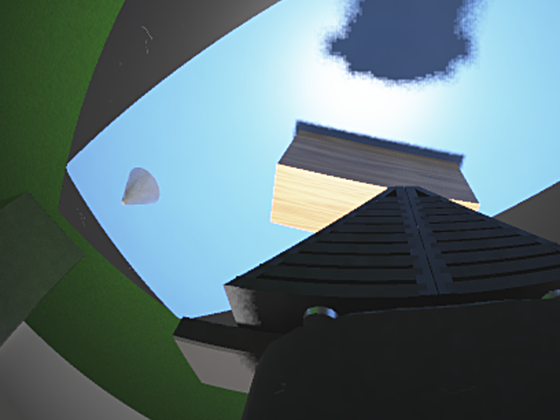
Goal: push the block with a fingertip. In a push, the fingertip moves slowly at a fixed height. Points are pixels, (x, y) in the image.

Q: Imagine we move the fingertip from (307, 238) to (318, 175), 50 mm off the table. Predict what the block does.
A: It slides, and turns clockwise by about 35° (seen from above).
